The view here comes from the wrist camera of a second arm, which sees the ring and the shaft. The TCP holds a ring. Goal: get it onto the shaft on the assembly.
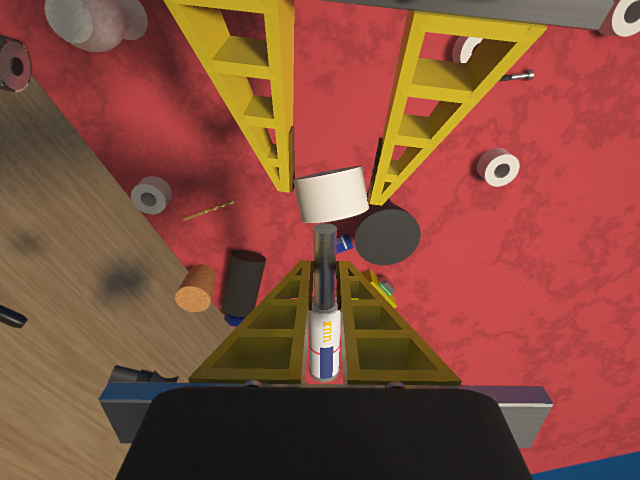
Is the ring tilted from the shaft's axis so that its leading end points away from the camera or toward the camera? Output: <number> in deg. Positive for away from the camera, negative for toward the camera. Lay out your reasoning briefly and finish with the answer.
Leading end at x=335, y=214
10 mm back along its center line: x=330, y=189
If it were straight, that would be at x=335, y=190
The difference has a component of 2.6 px away from the camera
At about 0.96 px/mm, that's 2.6 / 0.96 = 2.7 mm
Its rear end leans asin(2.7 / 10) = 16° that way, so its leading end points toward the camera
So: -16

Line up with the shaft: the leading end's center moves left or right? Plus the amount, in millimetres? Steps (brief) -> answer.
Leading end at x=335, y=214, shaft at x=325, y=228
Gap along the axis ≈ 6.9 mm
Pushed straight on, it lands at x=334, y=229
Its miss has a component of 9.7 px right
Scale that way ≈ 2.44 px/mm
Offset = 9.7 / 2.44 = 4.0 mm
So: 4.0 mm left

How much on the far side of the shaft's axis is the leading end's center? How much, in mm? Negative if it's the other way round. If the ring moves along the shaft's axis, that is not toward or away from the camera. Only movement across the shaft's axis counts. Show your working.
Leading end at x=335, y=214, shaft at x=325, y=228
Gap along the axis ≈ 6.9 mm
Pushed straight on, it lands at x=334, y=229
Its miss has a component of 1.0 px toward the camera
Scale that way ≈ 1.14 px/mm
Offset = 1.0 / 1.14 = 0.9 mm
So: -0.9

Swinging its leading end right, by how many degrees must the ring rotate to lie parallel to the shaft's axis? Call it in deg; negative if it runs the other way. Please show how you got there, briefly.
Leading end at x=335, y=214
10 mm back along its center line: x=330, y=189
If it were straight, that would be at x=335, y=190
The difference has a component of 5.2 px left
At about 2.58 px/mm, that's 5.2 / 2.58 = 2.0 mm
Its rear end leans asin(2.0 / 10) = 12° that way, so its leading end points right
So: -12
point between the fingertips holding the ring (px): x=330, y=193
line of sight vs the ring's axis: 80°
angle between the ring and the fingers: 39°
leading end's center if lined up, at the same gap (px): x=325, y=213
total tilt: 20°
